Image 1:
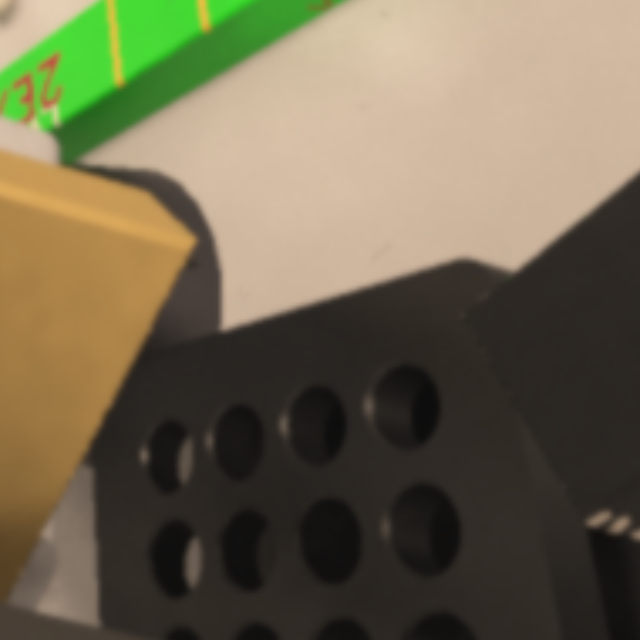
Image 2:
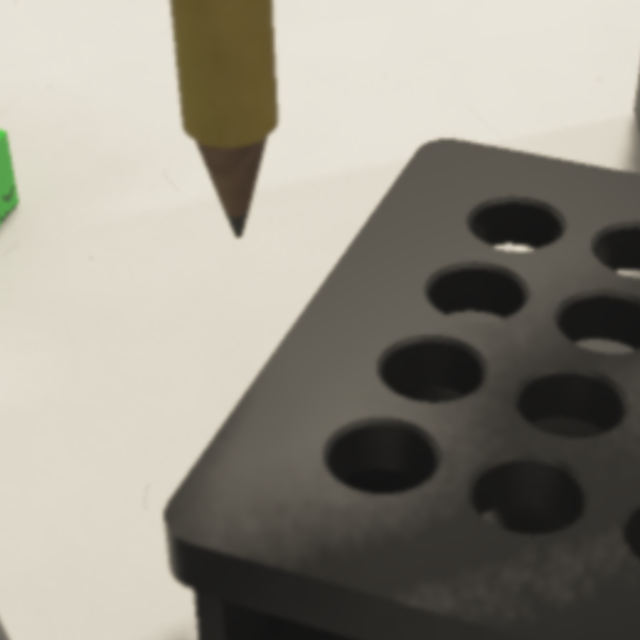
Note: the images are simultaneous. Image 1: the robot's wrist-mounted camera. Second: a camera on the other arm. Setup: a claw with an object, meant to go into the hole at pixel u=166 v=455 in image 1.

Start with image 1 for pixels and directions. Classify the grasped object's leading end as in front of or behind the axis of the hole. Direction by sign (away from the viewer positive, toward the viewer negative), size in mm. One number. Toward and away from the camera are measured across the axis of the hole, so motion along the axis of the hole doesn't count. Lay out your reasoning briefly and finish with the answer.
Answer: Image 1: leading end at (197, 263), hole at (166, 455)
Image 2: leading end at (238, 236), hole at (381, 454)
Let g be the gap along the axis, d the offset away from image 1's camera, and s the offset downward in image 1
s ≈ -27.4 mm
In image 1 it looks -0.6 mm out along the axis: 0.8 g + 0.6 d + 0.04 s = -0.6
In image 2 it looks 21.5 mm out along the axis: 0.76 g - 0.49 d - 0.43 s = 21.5
Solving: g = 7.2 mm, d = -8.7 mm
Final answer: -8.7
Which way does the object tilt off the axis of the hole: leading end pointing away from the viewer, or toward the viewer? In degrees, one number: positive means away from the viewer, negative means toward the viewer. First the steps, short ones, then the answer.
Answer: Leading end at (197, 263)
10 mm back along its center line: (134, 245)
If it were straight, that would be at (134, 246)
The difference has a component of 0.7 px away from the viewer
At about 4.55 px/mm, that's 0.7 / 4.55 = 0.2 mm
Its back end leans asin(0.2 / 10) = 1° that way, so its leading end points toward the viewer
Final answer: -1
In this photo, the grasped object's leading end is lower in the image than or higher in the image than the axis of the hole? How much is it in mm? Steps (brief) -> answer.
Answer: Leading end at (197, 263), hole at (166, 455)
Gap along the axis ≈ 7.2 mm
Pushed straight in, it lands at (241, 276)
Its miss has a component of 193.0 px toward the top of the picture
Scale that way ≈ 7.03 px/mm
Offset = 193.0 / 7.03 = 27.5 mm
Final answer: 27.5 mm higher
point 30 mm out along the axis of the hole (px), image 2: (389, 159)
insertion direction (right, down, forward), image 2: [0.01, 0.70, 0.71]
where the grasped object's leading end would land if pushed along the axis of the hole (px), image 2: (242, 296)
